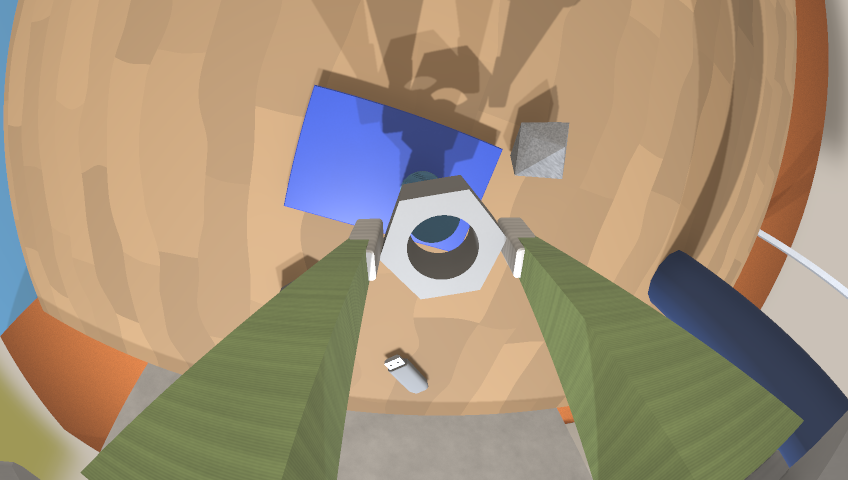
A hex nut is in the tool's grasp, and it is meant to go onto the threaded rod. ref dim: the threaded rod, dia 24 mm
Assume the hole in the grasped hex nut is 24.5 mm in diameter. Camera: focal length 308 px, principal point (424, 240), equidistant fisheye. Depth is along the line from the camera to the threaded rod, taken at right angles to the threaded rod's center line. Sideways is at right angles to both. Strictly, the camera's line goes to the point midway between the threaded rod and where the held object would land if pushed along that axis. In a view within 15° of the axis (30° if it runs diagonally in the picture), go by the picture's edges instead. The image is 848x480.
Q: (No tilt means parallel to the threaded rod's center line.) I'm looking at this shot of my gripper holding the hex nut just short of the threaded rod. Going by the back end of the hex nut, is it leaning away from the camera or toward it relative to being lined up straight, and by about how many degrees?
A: Toward the camera, 3°
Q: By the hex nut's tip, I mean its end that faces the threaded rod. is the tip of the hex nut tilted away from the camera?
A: yes
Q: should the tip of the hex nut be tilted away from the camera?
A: no
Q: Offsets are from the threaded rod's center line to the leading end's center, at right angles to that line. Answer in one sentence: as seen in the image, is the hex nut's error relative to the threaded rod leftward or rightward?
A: Its error is rightward.
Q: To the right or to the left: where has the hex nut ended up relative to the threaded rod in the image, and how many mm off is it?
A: To the right, 0.8 mm
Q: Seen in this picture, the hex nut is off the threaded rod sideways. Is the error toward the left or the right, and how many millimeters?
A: Toward the right, 0.8 mm
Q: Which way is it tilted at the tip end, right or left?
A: right
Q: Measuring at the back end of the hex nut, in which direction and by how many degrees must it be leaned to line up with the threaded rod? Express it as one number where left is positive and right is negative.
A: -6°
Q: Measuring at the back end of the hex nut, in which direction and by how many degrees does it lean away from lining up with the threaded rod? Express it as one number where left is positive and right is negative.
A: +6°
